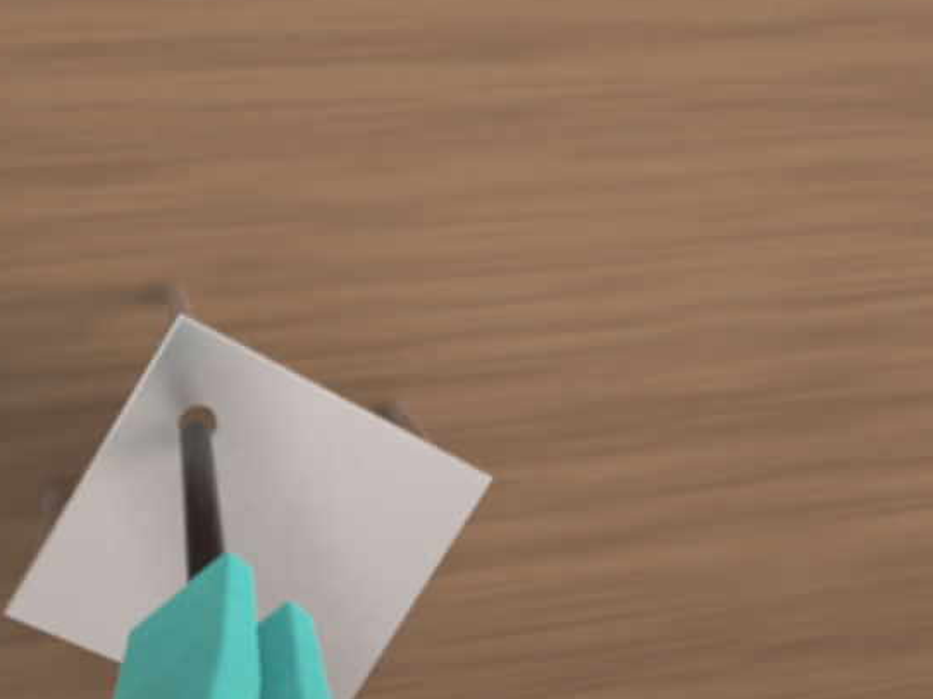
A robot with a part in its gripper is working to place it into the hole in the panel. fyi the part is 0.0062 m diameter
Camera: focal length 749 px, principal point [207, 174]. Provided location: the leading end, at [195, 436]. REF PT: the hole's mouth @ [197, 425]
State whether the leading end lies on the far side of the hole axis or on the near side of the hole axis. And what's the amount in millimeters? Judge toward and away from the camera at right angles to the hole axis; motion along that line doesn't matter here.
Far side, 0.5 mm

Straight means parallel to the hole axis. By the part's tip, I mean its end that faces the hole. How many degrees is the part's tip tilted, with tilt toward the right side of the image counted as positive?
5°

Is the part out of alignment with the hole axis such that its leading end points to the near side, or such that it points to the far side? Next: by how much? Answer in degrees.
Near side, 2°

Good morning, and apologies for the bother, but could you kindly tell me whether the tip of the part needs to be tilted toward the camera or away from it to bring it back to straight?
Away

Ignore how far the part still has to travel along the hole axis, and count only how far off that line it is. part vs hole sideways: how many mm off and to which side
0.9 mm, left

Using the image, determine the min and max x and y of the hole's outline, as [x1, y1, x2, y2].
[178, 406, 217, 443]

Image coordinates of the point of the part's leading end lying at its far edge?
[199, 450]

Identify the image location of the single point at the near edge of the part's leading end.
[192, 422]

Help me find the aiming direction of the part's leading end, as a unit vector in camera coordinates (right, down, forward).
[-0.06, -0.21, 0.98]

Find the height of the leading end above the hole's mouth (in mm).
3.0 mm

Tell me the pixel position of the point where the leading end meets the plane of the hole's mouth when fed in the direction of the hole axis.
[193, 429]

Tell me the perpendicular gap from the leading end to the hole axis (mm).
1.0 mm
